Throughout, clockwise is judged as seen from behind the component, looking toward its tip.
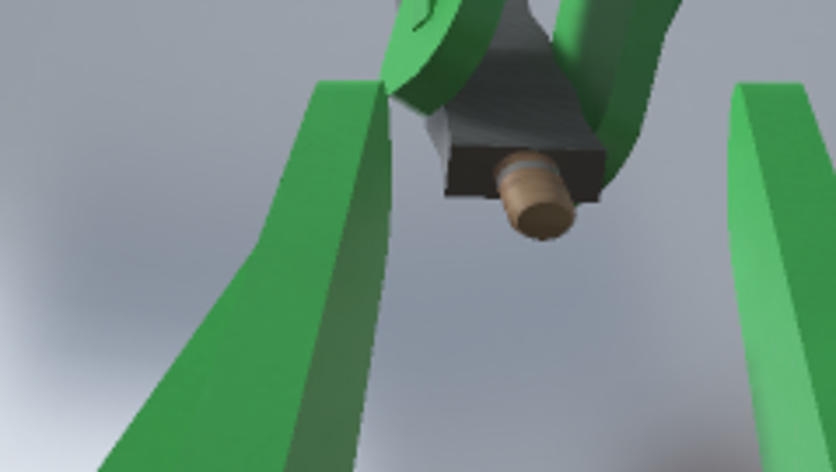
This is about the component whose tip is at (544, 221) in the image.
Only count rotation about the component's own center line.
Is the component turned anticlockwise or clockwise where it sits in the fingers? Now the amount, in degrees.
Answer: 30° clockwise
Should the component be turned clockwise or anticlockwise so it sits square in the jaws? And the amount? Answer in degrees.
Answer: 30° anticlockwise
